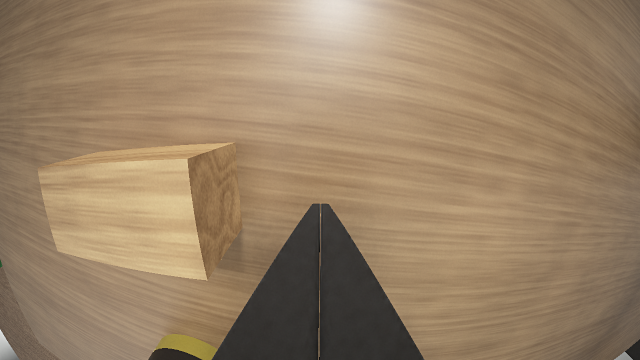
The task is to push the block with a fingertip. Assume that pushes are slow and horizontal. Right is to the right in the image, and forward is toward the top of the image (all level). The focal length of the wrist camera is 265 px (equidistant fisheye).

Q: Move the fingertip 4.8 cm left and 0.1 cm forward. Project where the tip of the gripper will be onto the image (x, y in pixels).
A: (197, 206)

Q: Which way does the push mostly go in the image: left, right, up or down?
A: left

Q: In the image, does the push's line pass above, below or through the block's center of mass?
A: Through it

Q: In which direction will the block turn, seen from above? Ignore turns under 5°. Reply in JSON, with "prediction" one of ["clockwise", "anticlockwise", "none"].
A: {"prediction": "none"}
